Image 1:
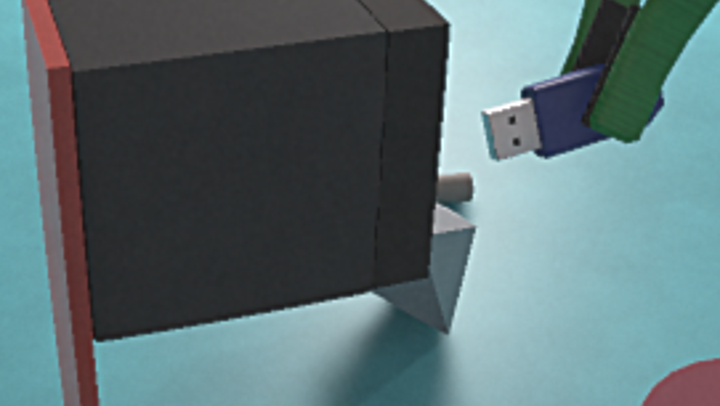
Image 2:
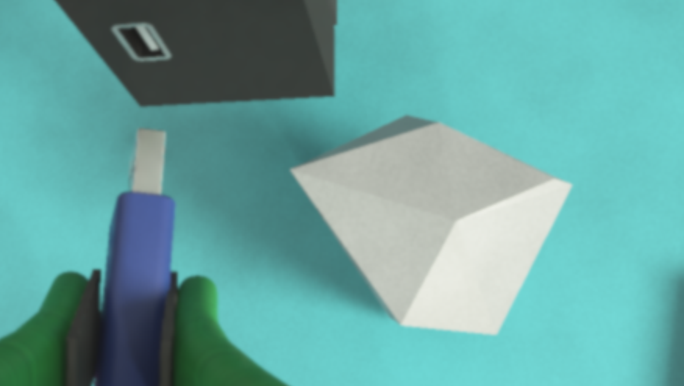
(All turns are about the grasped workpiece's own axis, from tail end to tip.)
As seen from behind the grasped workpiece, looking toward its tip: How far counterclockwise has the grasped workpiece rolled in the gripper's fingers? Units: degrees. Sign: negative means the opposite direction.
-9

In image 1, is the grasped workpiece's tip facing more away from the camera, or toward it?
toward

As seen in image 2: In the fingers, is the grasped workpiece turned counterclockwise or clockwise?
clockwise
